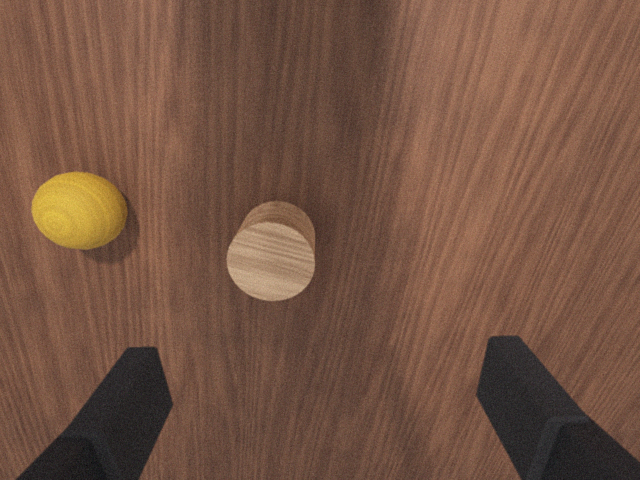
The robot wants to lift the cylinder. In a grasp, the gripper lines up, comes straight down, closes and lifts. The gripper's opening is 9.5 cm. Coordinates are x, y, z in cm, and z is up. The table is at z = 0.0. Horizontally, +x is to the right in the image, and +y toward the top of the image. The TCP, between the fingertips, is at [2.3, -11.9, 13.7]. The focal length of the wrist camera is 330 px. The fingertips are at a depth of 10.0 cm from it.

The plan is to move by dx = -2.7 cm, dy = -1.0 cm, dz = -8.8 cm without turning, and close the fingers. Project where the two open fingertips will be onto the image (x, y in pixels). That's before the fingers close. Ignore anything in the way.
[185, 269] and [356, 263]

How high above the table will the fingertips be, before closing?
5.0 cm

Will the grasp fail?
Yes.
